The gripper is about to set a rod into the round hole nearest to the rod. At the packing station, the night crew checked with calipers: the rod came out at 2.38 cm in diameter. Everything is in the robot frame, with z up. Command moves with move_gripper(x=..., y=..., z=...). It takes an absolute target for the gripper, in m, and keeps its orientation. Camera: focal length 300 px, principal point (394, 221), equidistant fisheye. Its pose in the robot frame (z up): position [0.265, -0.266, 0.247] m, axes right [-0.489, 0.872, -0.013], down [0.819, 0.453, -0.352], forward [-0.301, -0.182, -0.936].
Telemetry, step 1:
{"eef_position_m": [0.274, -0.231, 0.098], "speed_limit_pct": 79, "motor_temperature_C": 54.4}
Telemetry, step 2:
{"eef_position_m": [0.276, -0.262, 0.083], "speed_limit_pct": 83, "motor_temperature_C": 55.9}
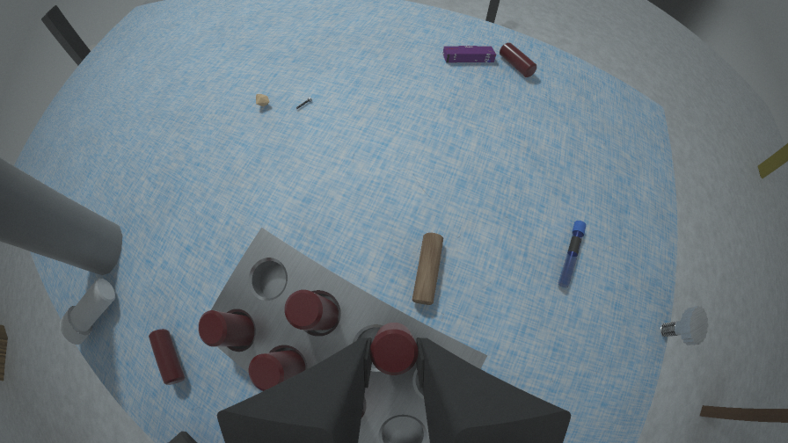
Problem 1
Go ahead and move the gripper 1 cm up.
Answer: move_gripper(x=0.276, y=-0.262, z=0.093)
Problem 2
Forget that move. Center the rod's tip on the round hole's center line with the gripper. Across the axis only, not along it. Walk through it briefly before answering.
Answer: Now at [0.276, -0.262, 0.083]
Move by [0.011, -0.008, 0.000]
x: 0.276 + 0.011 = 0.287
y: -0.262 - 0.008 = -0.270
z: 0.083 + 0.000 = 0.083
Final answer: move_gripper(x=0.287, y=-0.270, z=0.083)
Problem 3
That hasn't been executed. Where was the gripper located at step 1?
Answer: [0.274, -0.231, 0.098]
